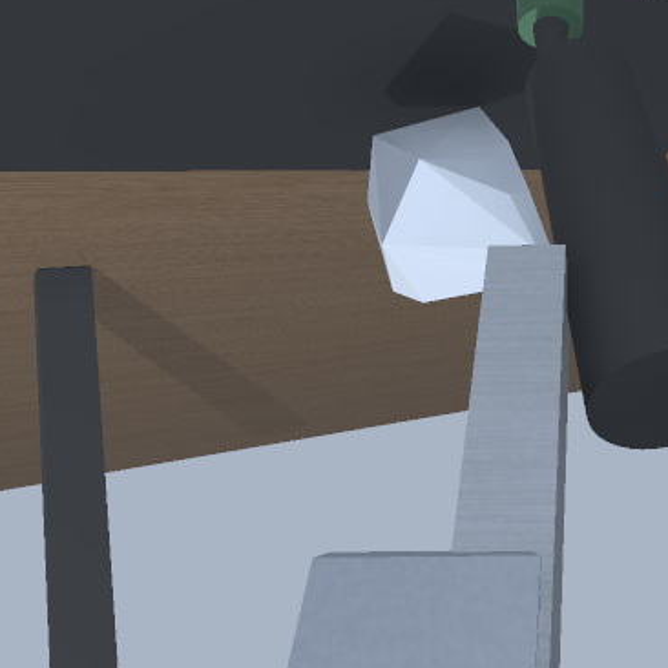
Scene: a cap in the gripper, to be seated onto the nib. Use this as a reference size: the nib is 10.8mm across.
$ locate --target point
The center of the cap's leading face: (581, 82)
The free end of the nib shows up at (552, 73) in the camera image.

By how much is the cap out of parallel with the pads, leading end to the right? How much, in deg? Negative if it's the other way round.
-10
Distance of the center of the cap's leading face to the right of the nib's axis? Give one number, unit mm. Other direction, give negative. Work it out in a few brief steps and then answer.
Leading end at (581, 82), nib at (552, 73)
Gap along the axis ≈ 2.2 mm
Pushed straight on, it lands at (580, 70)
Its miss has a component of 28.6 px to the right
Scale that way ≈ 6.98 px/mm
Offset = 28.6 / 6.98 = 4.1 mm
=> 4.1
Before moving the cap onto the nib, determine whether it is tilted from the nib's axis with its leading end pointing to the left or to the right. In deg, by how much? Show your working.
Leading end at (581, 82)
50 mm back along its center line: (656, 366)
If it were straight, that would be at (600, 430)
The difference has a component of 54.8 px to the right
At about 9.29 px/mm, that's 54.8 / 9.29 = 5.9 mm
Its tail end leans asin(5.9 / 50) = 7° that way, so its leading end points to the left
=> left, 7°
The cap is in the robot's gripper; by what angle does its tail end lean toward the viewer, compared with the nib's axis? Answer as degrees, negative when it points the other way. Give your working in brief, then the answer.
If it were straight, the cap would be seen about 51° from end-on
It's seen about 37° from end-on
Its tail end leans 51 - 37 = 14° toward the viewer, so its leading end points away from the viewer
=> 14
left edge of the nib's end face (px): (540, 73)
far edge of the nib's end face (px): (552, 80)
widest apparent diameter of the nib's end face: 22 px
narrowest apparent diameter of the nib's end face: 14 px
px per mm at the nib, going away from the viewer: 4.4
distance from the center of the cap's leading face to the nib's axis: 4.1 mm
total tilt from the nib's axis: 16°
